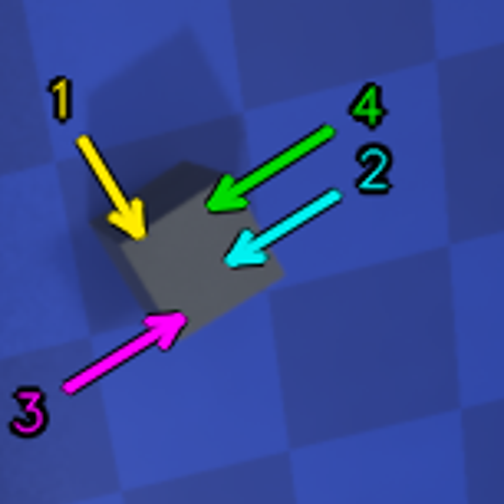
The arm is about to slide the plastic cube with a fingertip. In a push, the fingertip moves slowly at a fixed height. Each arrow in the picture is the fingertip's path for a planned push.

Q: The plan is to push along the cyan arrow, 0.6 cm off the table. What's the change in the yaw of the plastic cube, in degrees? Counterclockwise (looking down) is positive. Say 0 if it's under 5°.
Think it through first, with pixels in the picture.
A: The push goes from (335, 195) to (232, 259).
In the picture, it goes mostly left.
The center of mass is at (181, 247). Projected to the push's height, it's at (171, 241).
The push's line passes below the center of mass.
Pushing left, below the center of mass, turns it clockwise.
Answer: -36
